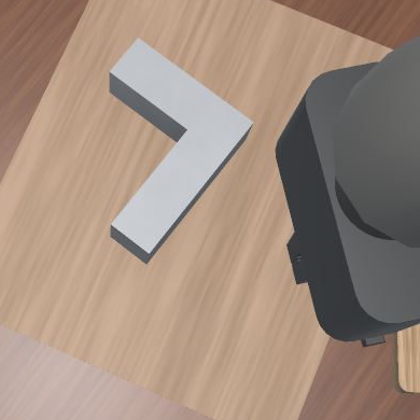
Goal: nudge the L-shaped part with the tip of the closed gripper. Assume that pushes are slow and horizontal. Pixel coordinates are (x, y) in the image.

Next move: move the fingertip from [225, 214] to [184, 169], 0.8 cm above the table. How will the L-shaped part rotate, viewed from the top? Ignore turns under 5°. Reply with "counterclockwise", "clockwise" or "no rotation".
no rotation
